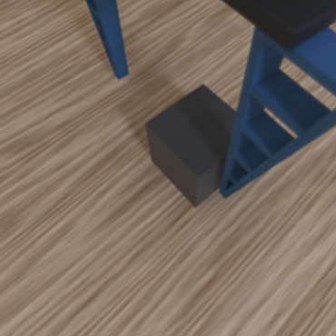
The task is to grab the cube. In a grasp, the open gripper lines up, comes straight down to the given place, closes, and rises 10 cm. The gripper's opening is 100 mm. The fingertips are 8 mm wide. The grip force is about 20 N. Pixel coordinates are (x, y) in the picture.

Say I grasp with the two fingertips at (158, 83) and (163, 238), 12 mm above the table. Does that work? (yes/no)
no
